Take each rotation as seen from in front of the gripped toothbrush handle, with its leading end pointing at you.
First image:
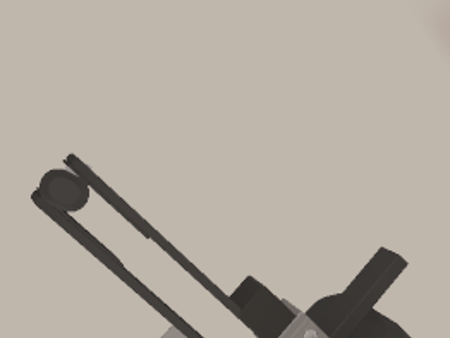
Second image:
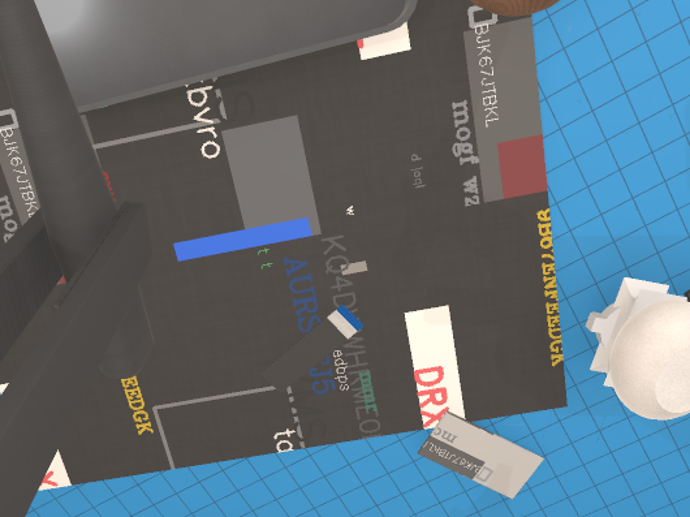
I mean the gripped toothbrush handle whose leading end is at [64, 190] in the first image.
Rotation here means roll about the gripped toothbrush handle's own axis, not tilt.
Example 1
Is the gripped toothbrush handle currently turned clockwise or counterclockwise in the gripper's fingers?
Counterclockwise
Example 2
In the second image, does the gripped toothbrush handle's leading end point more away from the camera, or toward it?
Away
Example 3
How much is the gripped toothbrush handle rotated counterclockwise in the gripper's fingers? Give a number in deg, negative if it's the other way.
16
